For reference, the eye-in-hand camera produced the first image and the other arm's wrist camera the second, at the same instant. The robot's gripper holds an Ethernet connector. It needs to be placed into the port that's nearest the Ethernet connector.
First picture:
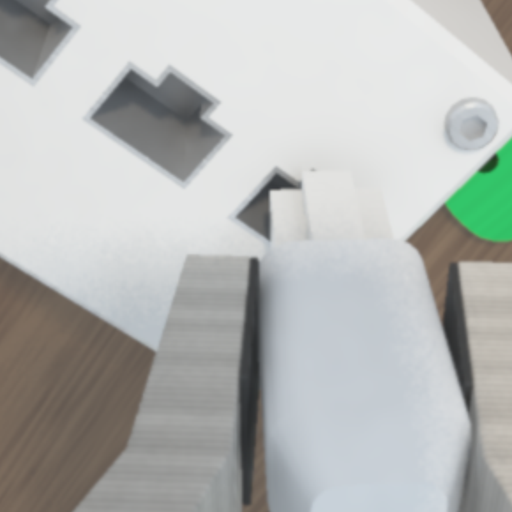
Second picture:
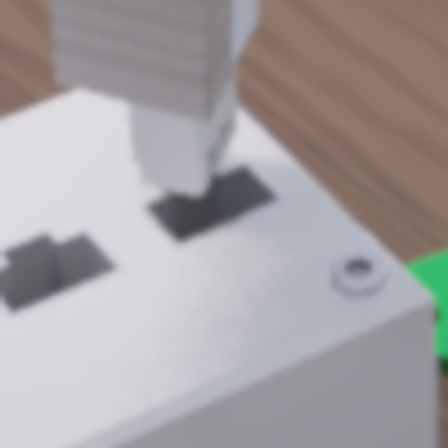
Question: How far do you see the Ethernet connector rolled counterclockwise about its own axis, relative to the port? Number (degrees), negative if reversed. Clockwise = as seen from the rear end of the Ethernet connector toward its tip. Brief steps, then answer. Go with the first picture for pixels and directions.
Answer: Across its tip, its midline runs from (270, 216) to (378, 213)
Matched to the port, that would run from (283, 185) to (365, 243)
So it's rolled about 40° counterclockwise
Answer: 40
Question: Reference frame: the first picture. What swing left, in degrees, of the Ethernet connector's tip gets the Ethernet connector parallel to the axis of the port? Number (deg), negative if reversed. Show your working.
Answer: Tip at (324, 214)
30 mm back along its center line: (356, 396)
If it were straight, that would be at (353, 397)
The difference has a component of 2.3 px right
At about 11.87 px/mm, that's 2.3 / 11.87 = 0.2 mm
Its rear end leans asin(0.2 / 30) = 0° that way
Answer: 0
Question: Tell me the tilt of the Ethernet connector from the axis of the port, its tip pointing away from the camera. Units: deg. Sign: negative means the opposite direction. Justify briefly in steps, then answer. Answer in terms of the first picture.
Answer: Tip at (324, 214)
30 mm back along its center line: (356, 396)
If it were straight, that would be at (353, 397)
The difference has a component of 0.1 px away from the camera
At about 9.17 px/mm, that's 0.1 / 9.17 = 0.0 mm
Its rear end leans asin(0.0 / 30) = 0° that way
Answer: 0
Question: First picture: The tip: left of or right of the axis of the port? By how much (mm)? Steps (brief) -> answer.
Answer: Tip at (324, 214), port at (298, 224)
Gap along the axis ≈ 3.3 mm
Pushed straight in, it lands at (322, 199)
Its miss has a component of 27.5 px right
Scale that way ≈ 9.12 px/mm
Offset = 27.5 / 9.12 = 3.0 mm
Answer: right, 3.0 mm
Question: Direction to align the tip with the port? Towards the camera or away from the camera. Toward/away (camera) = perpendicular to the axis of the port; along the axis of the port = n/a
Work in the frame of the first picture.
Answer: away
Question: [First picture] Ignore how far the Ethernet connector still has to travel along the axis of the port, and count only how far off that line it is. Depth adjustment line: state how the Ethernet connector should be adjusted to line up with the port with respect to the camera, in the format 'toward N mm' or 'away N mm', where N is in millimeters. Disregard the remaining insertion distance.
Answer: away 2.8 mm
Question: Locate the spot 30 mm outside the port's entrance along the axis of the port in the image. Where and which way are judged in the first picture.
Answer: (319, 401)
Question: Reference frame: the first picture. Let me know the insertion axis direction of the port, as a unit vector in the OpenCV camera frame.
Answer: [-0.06, -0.52, 0.86]
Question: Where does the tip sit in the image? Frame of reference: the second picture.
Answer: (190, 158)
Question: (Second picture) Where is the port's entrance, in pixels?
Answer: (212, 203)
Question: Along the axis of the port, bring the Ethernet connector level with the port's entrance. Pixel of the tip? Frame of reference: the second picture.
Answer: (192, 182)
